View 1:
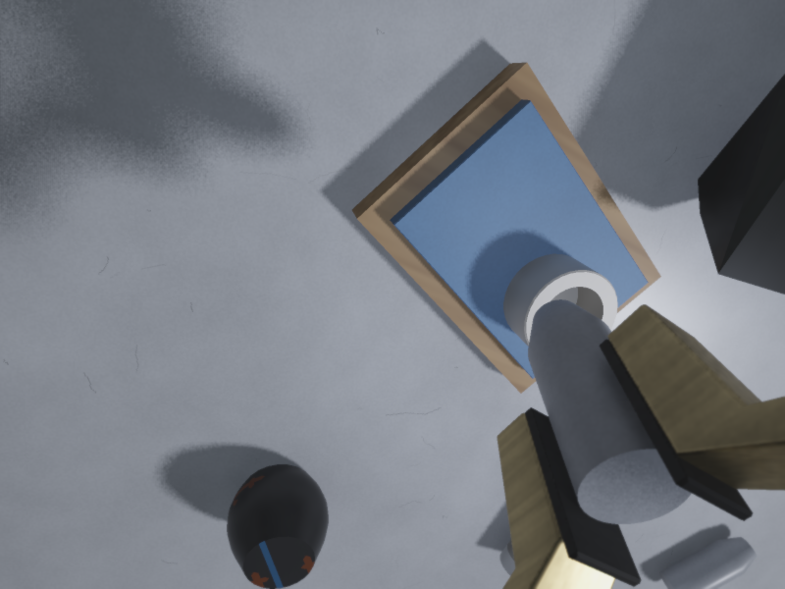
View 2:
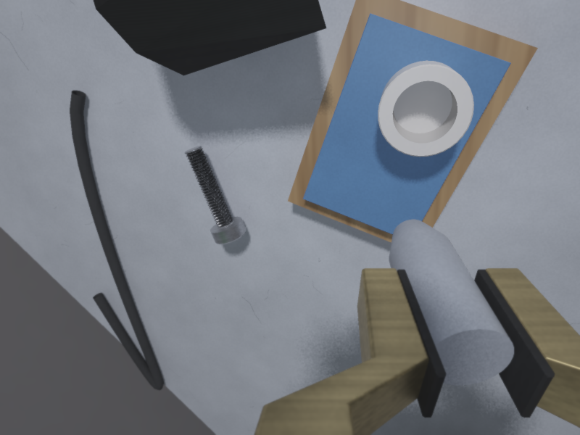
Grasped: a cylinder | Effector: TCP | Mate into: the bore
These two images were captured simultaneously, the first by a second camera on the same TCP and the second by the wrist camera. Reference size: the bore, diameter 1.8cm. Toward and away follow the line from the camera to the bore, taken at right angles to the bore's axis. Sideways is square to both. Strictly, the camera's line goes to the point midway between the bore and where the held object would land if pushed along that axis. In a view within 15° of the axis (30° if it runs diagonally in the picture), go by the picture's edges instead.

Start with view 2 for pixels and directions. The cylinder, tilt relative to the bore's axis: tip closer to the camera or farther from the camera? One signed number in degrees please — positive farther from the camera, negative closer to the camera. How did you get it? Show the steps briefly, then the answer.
If it were straight, the cylinder would be seen about 28° from end-on
It's seen about 38° from end-on
Its tail end leans 38 - 28 = 10° farther from the camera, so its tip points closer to the camera
So: -10
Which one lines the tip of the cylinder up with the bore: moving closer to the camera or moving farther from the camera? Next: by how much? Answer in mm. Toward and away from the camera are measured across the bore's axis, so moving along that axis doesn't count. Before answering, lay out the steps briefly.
View 2: tip at (410, 234), bore at (424, 113)
View 1: tip at (556, 319), bore at (572, 318)
Let g be the gap along the axis, d the offset away from view 2's camera, and s the offset to the right in view 2
s ≈ -7.9 mm
In view 2 it looks 28.3 mm out along the axis: 0.2 g + 0.97 d + 0.15 s = 28.3
In view 1 it looks -2.1 mm out along the axis: 0.65 g - 0.71 d + 0.29 s = -2.1
Solving: g = 27.3 mm, d = 24.8 mm
So: Closer, 24.8 mm
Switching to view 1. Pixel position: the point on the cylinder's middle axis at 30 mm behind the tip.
(612, 437)
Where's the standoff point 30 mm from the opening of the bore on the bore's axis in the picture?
(647, 379)
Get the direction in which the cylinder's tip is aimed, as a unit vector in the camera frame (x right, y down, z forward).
[0.00, -0.53, 0.85]
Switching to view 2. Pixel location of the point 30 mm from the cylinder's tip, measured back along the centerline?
(451, 321)
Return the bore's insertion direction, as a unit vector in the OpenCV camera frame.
[0.25, -0.43, 0.87]
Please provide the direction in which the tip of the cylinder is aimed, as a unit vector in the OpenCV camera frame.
[0.00, -0.53, 0.85]
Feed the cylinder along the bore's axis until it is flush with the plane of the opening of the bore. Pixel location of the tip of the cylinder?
(408, 194)
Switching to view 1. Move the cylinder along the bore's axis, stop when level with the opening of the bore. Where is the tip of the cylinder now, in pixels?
(500, 271)
